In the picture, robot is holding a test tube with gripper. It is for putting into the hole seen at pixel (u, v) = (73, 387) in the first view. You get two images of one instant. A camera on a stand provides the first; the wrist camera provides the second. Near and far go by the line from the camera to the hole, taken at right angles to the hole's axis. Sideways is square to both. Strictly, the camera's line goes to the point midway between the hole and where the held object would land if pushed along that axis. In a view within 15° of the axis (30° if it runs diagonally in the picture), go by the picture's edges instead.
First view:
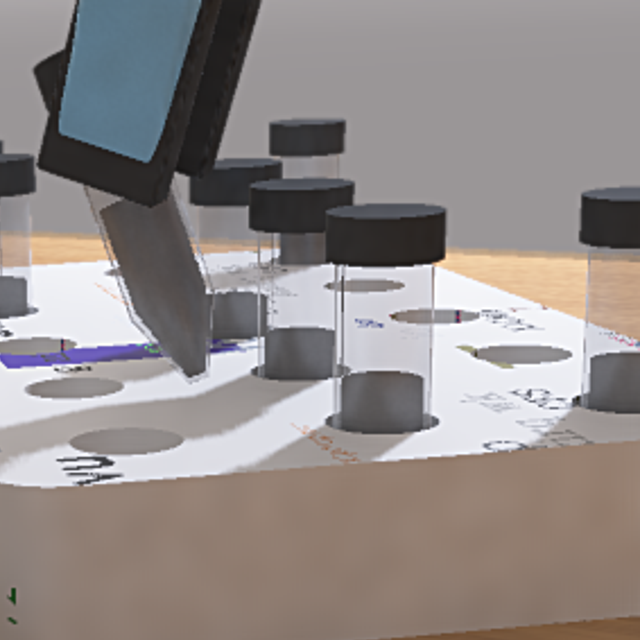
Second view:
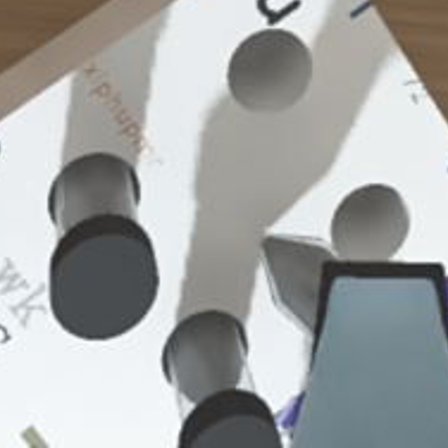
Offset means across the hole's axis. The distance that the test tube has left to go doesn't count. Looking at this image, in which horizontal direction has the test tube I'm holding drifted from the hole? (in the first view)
To the right.

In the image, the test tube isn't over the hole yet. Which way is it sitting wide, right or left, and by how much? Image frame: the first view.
Right, 18.6 mm

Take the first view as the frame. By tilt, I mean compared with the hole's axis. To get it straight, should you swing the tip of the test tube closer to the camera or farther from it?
farther

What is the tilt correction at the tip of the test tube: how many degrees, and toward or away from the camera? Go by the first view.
11.6° away from the camera

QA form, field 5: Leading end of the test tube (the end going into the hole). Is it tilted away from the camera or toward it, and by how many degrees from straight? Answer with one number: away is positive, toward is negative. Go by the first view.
-11.6°

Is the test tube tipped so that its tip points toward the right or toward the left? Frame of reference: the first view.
Its tip points toward the right.

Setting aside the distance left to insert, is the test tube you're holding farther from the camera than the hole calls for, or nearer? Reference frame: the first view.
Nearer

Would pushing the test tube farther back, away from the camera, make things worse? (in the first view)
No

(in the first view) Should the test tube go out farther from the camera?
Yes
